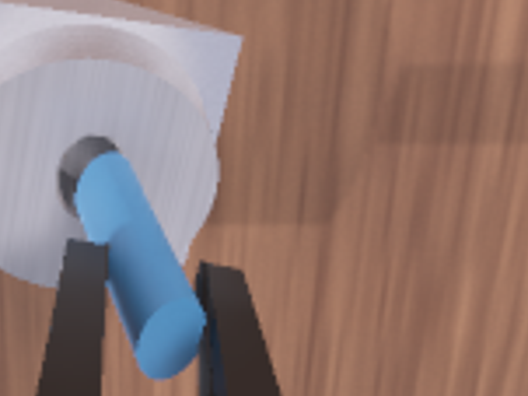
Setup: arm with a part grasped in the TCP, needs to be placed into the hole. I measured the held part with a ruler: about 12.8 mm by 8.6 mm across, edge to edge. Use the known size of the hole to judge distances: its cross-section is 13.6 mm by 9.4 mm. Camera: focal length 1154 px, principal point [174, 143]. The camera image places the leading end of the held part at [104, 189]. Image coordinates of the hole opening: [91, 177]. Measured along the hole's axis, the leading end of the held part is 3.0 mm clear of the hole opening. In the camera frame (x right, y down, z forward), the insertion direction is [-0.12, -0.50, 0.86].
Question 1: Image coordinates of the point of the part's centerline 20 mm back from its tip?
[141, 272]
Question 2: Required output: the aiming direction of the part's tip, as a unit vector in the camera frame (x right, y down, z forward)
[-0.29, -0.51, 0.81]
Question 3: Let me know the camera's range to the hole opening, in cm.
17.1 cm
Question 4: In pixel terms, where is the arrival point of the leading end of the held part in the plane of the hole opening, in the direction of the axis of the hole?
[103, 179]
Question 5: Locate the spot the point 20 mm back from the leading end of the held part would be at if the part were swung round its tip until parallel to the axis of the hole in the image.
[115, 271]
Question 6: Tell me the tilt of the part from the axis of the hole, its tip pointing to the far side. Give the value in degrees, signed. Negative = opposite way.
-3
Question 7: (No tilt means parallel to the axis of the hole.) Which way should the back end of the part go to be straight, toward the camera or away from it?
Toward the camera, by 3°.
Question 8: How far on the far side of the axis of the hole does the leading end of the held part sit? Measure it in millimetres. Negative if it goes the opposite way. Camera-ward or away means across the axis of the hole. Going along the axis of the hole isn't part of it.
0.5
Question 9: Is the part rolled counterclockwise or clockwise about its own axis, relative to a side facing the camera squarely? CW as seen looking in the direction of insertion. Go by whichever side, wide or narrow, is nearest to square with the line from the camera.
Clockwise
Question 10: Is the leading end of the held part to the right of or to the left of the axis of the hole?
Right
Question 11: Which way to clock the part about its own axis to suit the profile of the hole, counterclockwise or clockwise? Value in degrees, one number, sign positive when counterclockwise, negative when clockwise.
1
